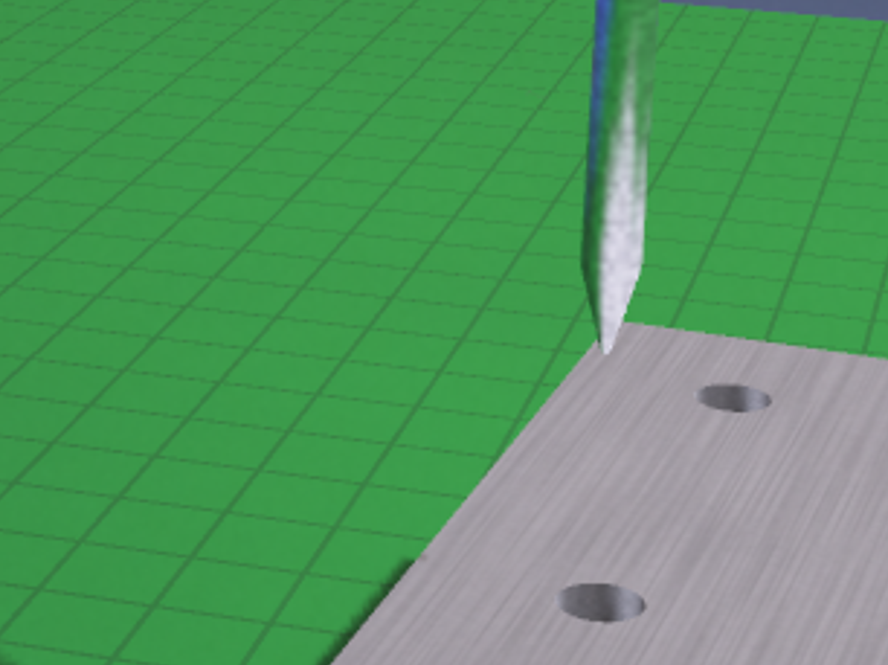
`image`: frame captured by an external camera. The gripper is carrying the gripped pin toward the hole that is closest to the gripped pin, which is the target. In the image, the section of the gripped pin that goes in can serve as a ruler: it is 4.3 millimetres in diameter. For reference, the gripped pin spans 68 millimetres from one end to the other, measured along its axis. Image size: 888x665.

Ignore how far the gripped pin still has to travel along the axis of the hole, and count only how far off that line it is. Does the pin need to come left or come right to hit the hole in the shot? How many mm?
Right, 1 mm
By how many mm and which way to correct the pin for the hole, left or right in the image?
1 mm right
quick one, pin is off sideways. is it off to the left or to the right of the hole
to the left
